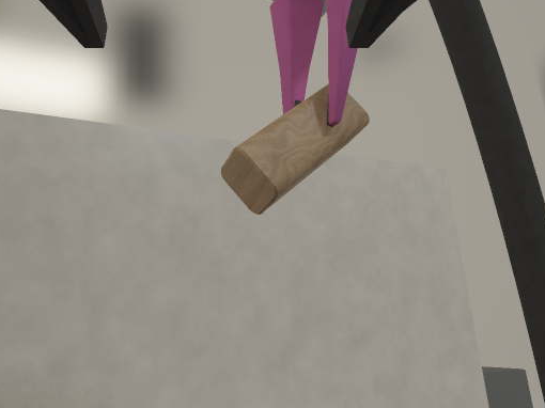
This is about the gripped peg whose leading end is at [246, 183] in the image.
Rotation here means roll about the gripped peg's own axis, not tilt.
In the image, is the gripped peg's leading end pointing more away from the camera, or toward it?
Toward

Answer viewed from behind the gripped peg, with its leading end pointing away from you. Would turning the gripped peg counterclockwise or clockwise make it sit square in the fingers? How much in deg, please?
11° counterclockwise
